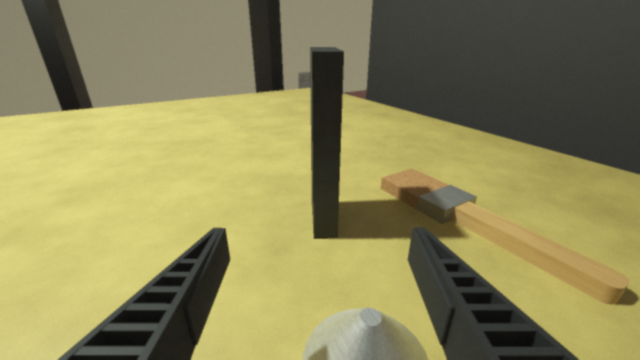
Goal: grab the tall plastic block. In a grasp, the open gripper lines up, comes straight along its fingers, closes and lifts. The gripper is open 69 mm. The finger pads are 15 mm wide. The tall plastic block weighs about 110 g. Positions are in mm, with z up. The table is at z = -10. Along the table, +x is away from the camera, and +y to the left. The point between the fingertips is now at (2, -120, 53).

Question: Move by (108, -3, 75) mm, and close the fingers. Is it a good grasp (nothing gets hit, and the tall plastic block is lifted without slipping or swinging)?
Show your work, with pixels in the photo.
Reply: Open fingertips: (267, 27) and (383, 27)
Their height above the table: 138 mm
Way in: clear.
Between the pads: nothing. They close 4 mm to the side of it.
Answer: No.
